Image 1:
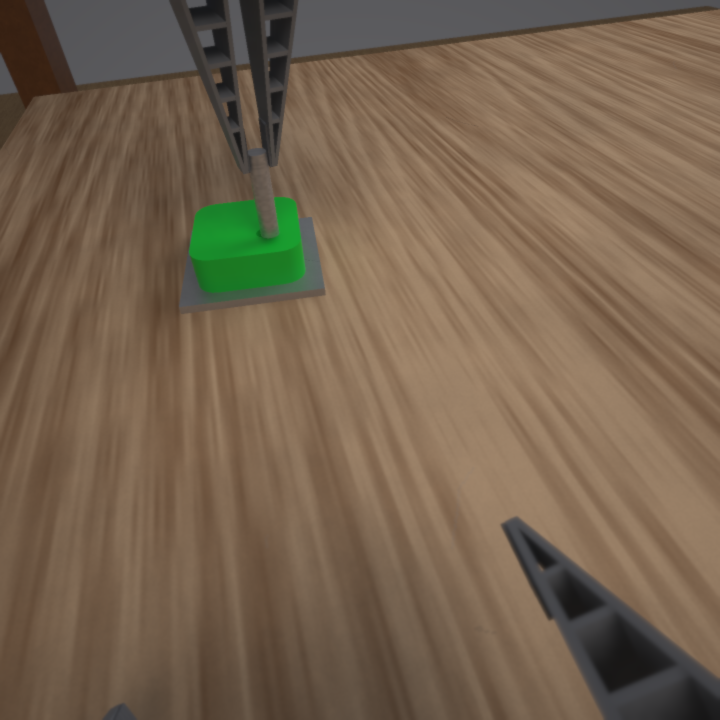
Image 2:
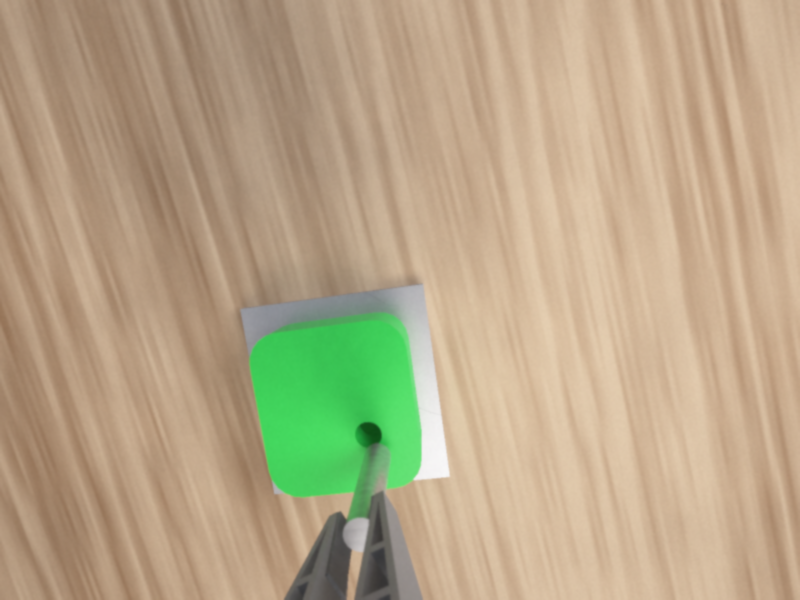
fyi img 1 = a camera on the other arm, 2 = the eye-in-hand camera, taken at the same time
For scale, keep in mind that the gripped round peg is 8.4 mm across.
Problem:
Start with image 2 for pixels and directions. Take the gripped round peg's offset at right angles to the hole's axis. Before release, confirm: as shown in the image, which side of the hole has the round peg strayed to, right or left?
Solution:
Right

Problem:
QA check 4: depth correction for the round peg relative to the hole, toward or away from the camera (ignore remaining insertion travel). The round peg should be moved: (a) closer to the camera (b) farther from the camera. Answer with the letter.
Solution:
a

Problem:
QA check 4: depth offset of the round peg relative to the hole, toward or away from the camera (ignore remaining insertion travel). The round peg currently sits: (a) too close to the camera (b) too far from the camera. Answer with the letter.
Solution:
b

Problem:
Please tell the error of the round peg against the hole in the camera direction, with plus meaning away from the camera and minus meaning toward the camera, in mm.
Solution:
+4.8 mm
